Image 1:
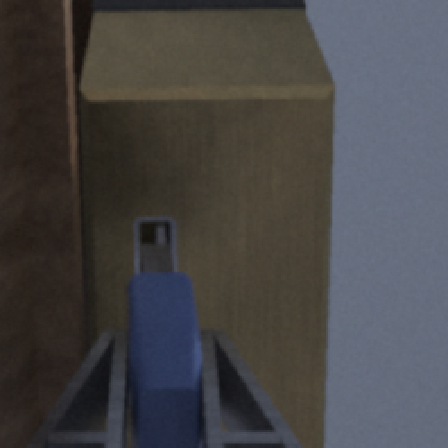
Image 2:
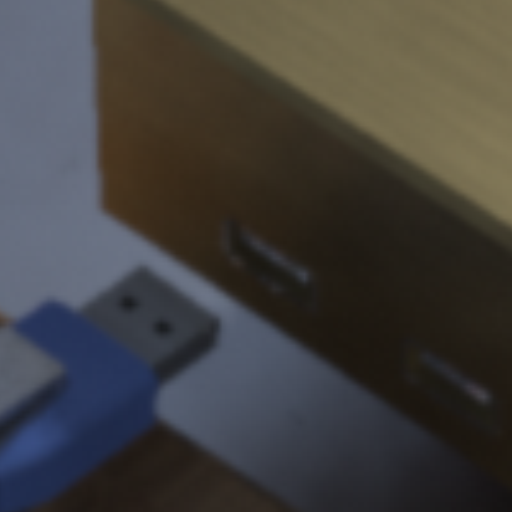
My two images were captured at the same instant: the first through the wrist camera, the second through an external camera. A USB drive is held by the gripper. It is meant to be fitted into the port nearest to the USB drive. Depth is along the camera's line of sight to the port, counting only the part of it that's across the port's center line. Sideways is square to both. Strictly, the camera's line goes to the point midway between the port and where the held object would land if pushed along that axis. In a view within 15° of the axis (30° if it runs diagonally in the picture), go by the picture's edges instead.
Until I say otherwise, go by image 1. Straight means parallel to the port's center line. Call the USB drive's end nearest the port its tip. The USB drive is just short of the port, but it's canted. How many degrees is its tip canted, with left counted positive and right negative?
+2.8°
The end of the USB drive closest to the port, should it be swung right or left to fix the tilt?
It should be swung right.
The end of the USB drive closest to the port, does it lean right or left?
It leans left.
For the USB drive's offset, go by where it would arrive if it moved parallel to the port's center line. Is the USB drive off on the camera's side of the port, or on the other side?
the camera's side
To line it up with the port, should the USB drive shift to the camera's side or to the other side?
the other side
